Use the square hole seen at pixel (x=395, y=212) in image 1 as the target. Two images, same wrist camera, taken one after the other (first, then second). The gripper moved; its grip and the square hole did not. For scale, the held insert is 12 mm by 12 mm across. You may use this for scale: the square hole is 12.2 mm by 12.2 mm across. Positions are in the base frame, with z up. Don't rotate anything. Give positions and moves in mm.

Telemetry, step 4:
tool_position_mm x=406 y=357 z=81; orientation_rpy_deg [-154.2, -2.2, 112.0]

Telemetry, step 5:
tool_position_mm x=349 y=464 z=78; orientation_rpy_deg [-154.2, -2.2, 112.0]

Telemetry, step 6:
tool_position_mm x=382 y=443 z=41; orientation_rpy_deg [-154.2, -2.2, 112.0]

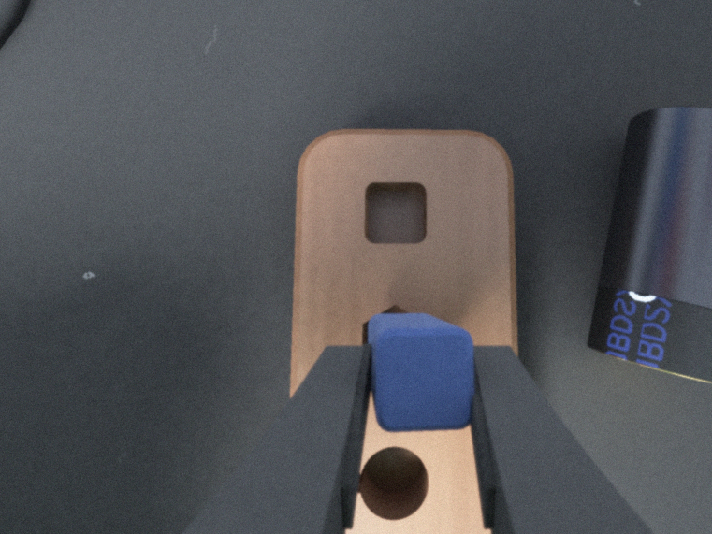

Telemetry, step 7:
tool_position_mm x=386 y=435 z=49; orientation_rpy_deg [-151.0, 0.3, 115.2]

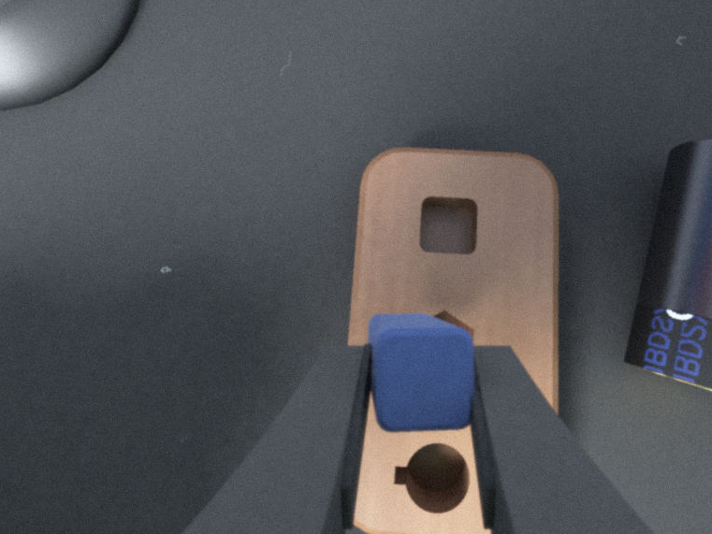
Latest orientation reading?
[-151.0, 0.3, 115.2]
